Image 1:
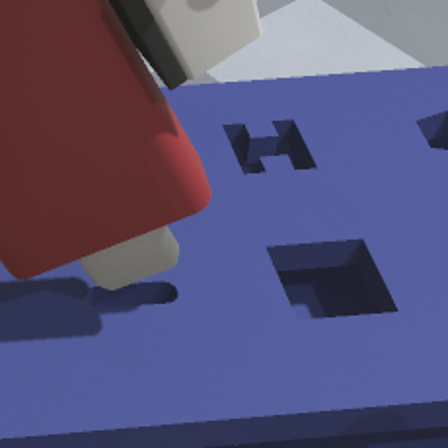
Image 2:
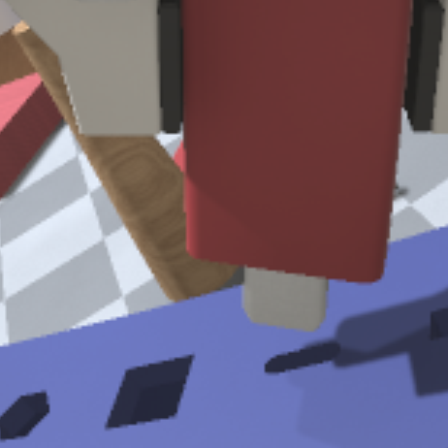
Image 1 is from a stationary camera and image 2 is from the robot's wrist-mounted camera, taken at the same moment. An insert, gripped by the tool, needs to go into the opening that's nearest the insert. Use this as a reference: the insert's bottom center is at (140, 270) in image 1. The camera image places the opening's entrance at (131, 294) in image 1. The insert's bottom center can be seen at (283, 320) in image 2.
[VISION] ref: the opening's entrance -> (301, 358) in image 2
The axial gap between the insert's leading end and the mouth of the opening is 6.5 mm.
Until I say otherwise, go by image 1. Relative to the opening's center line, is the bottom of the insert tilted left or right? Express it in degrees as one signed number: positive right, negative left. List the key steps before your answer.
Bottom at (140, 270)
30 mm back along its center line: (52, 136)
If it were straight, that would be at (164, 94)
The difference has a component of 104.9 px left
At about 8.41 px/mm, that's 104.9 / 8.41 = 12.5 mm
Its rear end leans asin(12.5 / 30) = 25° that way, so its bottom points right
So: 25

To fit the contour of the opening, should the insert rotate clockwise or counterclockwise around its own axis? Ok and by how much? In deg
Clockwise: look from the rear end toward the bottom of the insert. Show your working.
Across its bottom, its midline runs from (103, 284) to (177, 256)
Matched to the opening, that would run from (104, 285) to (176, 254)
So it's rolled about 2° clockwise
So: counterclockwise, 2 deg

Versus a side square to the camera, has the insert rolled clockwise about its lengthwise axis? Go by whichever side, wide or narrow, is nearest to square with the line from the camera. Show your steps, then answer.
Across its bottom, its midline runs from (103, 284) to (177, 256)
Square to the camera, that would run from (106, 291) to (173, 249)
So it's rolled about 14° clockwise
So: yes

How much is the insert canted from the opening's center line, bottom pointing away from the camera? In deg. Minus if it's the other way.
14

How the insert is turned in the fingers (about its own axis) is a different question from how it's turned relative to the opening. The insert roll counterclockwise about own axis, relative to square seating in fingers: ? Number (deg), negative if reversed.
-15

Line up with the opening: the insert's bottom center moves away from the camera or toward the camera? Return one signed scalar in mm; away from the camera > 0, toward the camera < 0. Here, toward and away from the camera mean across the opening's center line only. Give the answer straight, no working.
1.7

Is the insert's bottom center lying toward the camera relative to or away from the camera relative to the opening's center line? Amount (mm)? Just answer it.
toward, 1.7 mm

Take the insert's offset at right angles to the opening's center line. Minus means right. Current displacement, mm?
-0.7 mm
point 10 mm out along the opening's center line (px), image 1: (138, 241)
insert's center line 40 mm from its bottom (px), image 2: (294, 75)
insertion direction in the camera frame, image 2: [0.47, 0.80, 0.37]
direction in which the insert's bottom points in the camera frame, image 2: [0.00, 0.89, 0.45]
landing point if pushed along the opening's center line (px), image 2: (302, 349)
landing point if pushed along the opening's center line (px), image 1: (135, 304)

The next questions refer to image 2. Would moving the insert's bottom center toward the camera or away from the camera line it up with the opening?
toward

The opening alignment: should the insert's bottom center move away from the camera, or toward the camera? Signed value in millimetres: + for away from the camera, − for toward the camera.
-1.7
